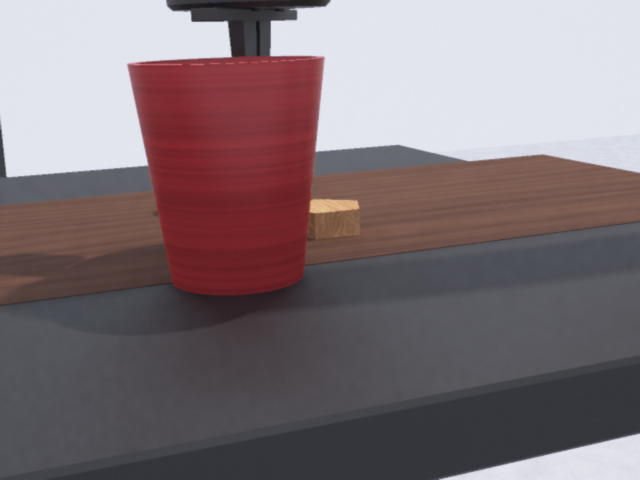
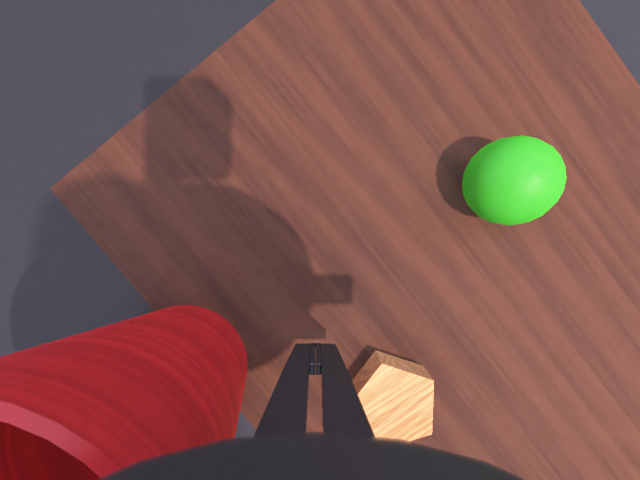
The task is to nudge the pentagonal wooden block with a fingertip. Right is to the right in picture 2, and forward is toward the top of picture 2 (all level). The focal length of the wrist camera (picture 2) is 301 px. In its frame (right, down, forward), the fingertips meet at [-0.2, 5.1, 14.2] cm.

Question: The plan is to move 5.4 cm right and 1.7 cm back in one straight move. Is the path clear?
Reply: No

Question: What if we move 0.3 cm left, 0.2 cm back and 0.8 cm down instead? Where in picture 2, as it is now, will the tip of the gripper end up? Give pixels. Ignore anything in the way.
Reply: [310, 345]

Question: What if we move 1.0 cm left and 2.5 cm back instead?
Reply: [294, 399]

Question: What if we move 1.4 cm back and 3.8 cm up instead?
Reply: [314, 431]
